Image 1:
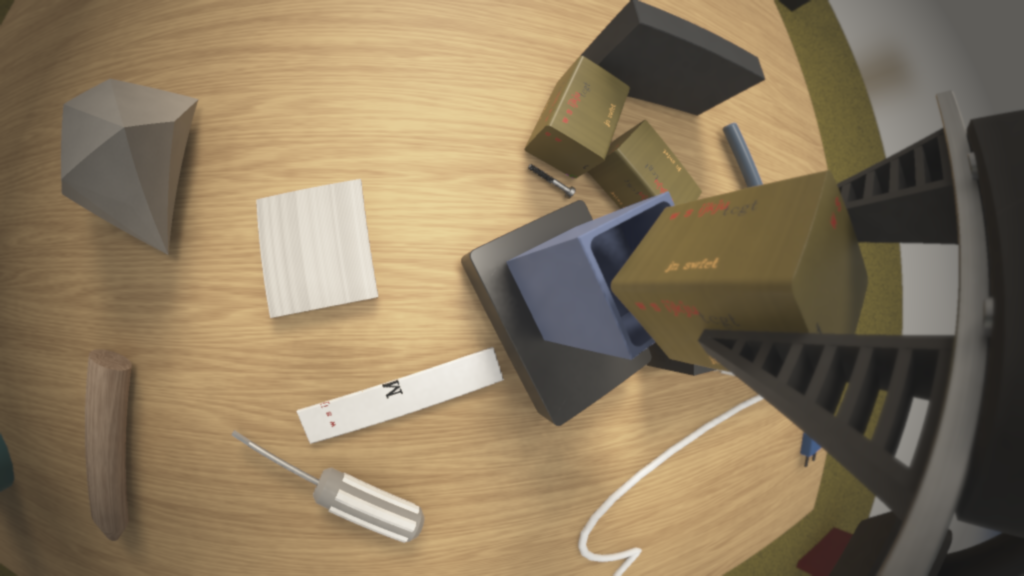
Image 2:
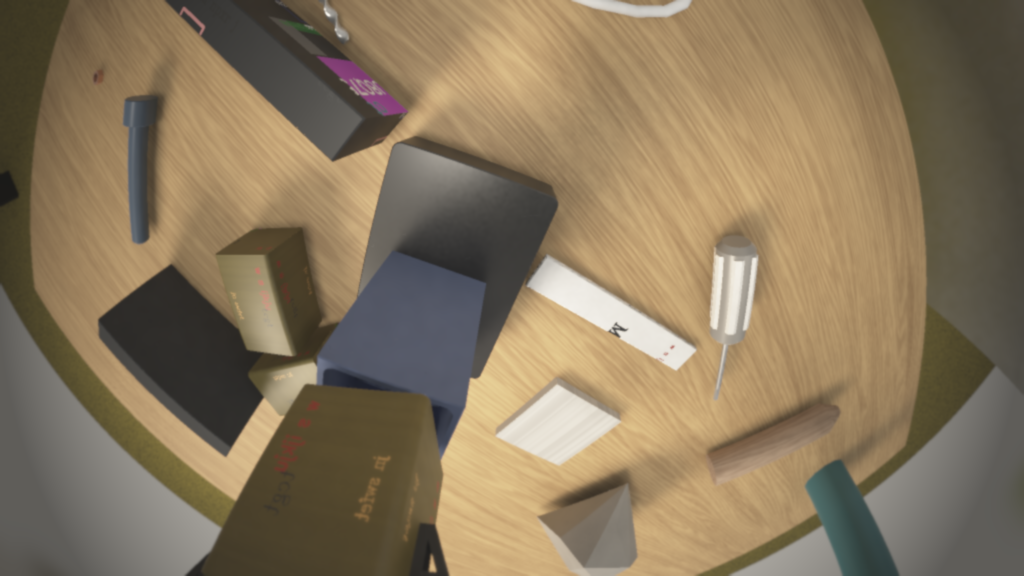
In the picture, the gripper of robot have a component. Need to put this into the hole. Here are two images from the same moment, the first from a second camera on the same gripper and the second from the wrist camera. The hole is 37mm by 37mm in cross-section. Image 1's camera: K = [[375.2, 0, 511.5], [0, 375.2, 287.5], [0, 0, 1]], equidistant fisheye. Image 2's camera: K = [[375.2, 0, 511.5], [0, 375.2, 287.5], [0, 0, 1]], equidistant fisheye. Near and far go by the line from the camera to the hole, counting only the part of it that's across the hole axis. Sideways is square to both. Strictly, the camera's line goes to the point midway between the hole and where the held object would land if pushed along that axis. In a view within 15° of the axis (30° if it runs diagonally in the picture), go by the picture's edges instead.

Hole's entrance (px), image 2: (379, 429)
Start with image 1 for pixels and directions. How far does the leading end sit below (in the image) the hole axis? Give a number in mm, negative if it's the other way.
4.5
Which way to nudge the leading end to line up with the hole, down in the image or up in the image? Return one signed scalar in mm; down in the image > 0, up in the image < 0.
-4.5
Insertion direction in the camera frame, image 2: [0.02, -0.47, 0.88]
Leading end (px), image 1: (672, 283)
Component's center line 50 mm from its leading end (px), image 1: (821, 282)
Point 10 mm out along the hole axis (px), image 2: (369, 455)
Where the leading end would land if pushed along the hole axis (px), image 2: (381, 419)
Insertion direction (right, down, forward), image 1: [-0.31, 0.04, 0.95]
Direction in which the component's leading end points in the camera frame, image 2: [0.00, -0.44, 0.90]
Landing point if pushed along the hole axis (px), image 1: (659, 284)
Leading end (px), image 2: (375, 436)
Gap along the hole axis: 6.4 mm
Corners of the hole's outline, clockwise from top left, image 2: (323, 364), (455, 410), (426, 477), (320, 441)
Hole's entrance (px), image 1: (654, 270)
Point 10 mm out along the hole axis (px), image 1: (675, 268)
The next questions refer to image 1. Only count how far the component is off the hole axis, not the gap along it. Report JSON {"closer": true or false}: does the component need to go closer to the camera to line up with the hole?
{"closer": true}
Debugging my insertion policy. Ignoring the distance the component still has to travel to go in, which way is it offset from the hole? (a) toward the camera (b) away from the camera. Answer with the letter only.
b
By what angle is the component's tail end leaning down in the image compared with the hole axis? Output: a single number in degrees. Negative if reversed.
2
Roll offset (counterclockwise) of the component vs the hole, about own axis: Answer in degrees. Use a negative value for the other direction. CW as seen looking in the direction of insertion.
21
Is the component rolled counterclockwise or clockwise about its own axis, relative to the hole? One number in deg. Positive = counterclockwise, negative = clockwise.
21
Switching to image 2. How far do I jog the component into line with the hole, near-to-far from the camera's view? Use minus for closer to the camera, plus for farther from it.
+4.8 mm
